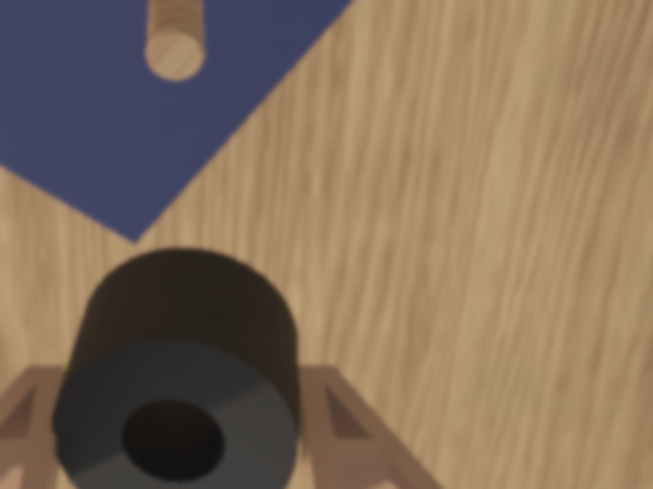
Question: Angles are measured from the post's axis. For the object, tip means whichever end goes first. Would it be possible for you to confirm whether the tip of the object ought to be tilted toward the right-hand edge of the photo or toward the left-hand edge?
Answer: It ought to be tilted toward the left-hand edge.

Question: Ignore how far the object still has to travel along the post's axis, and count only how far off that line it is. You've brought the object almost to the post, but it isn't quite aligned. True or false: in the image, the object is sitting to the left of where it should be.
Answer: False

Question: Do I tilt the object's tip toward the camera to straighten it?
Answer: Yes.

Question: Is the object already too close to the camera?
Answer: No
